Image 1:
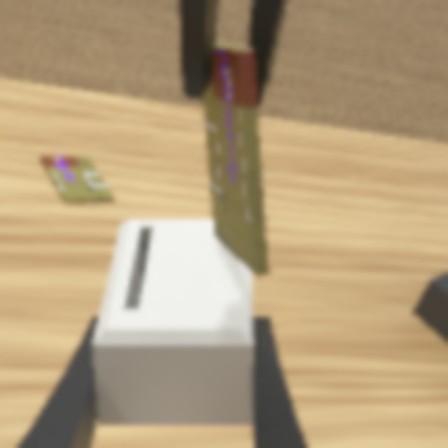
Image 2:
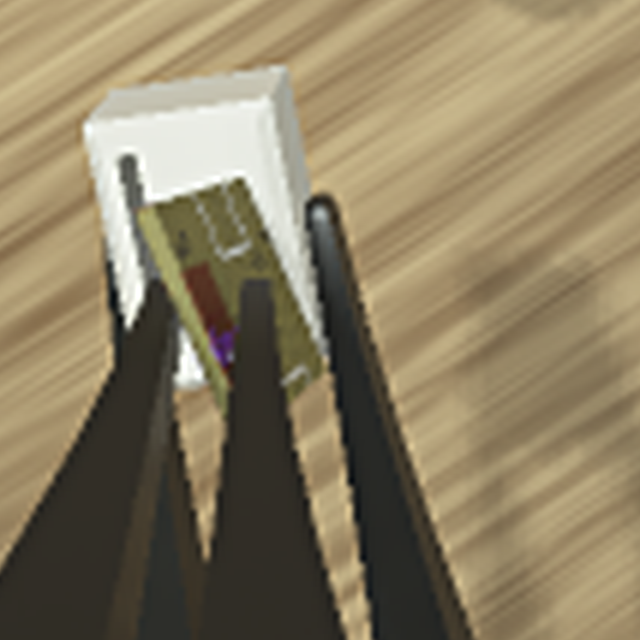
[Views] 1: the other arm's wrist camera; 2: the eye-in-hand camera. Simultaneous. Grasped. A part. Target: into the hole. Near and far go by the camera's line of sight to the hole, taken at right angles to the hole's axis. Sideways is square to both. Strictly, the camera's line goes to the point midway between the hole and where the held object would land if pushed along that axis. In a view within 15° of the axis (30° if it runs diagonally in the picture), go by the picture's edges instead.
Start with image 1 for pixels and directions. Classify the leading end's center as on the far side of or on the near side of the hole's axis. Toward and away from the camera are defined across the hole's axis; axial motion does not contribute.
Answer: Near side
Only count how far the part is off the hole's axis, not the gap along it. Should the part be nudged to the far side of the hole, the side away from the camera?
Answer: Yes
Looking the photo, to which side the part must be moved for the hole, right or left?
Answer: Left
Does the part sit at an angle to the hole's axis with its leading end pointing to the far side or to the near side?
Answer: Near side
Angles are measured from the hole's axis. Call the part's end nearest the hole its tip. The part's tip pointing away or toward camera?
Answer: toward
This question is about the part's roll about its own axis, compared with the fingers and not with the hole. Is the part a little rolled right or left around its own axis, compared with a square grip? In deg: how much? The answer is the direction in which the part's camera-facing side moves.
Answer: Right, 25.2°
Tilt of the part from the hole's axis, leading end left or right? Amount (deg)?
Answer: Right, 3.1°
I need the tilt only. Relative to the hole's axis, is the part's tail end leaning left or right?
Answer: Left
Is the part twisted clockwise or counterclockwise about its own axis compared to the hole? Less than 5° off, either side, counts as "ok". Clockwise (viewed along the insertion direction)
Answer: Counterclockwise
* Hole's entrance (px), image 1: (139, 265)
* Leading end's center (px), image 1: (239, 255)
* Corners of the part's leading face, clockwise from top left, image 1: (213, 238), (226, 236), (269, 275), (255, 277)
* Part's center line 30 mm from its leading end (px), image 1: (224, 58)
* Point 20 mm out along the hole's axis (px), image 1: (133, 149)
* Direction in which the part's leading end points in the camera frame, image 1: [0.07, 0.98, 0.17]
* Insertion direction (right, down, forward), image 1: [0.00, 0.91, 0.42]
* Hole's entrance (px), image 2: (146, 252)
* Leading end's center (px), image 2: (277, 275)
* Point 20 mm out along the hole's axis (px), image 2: (104, 323)
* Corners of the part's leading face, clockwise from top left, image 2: (227, 182), (243, 175), (328, 369), (312, 376)
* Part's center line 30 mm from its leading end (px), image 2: (198, 319)
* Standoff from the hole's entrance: 4 mm
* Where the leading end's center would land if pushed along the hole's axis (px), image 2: (282, 262)
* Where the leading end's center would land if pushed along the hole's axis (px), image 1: (239, 276)
